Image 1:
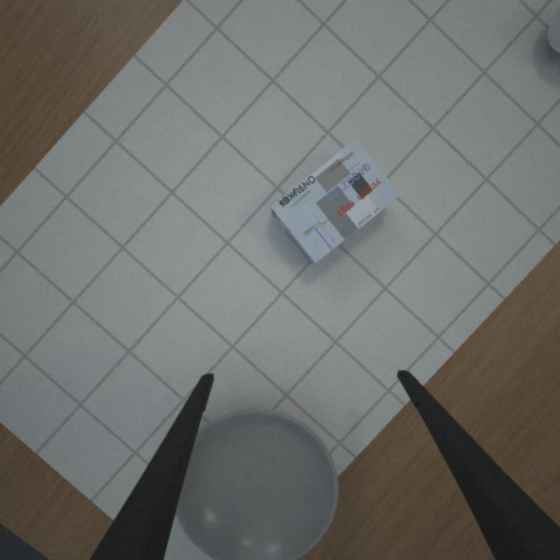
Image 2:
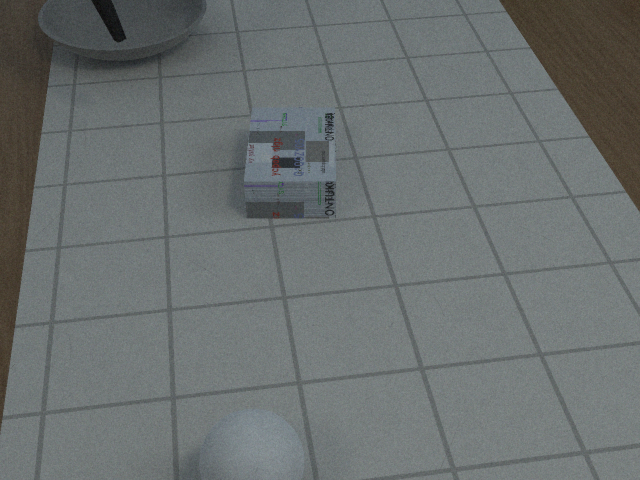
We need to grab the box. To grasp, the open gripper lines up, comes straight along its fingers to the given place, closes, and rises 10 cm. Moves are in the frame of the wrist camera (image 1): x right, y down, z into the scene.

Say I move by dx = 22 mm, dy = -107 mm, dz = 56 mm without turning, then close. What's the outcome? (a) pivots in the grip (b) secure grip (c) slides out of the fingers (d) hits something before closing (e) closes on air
b

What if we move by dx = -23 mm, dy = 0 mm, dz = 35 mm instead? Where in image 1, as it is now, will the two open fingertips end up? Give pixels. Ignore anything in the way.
(193, 358) and (342, 355)

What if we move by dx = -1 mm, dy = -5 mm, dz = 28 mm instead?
(222, 354) and (377, 351)

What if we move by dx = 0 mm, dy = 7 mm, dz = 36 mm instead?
(225, 368) and (374, 365)
